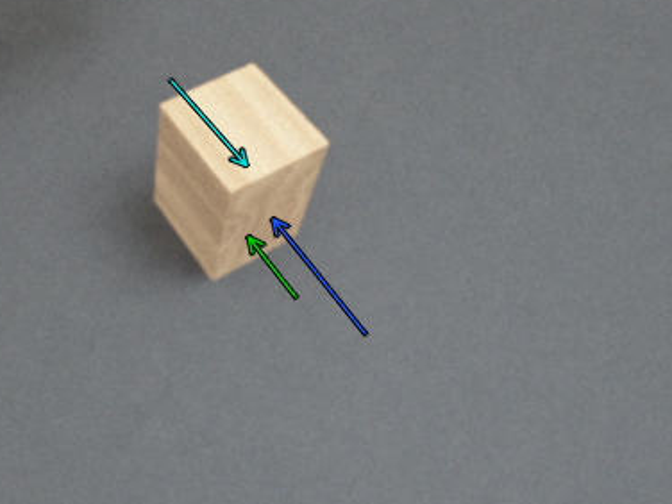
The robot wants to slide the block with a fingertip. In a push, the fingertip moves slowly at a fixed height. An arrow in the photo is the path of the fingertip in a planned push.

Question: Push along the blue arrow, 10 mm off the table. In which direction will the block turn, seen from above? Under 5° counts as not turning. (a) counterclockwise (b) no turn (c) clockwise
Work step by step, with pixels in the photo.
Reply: The push goes from [365, 333] to [273, 219].
In the photo, it goes mostly up.
The center of mass is at [232, 174]. Projected to the push's height, it's at [226, 204].
The push's line passes right of the center of mass.
Pushing up, right of the center of mass, turns it counterclockwise.
Answer: a
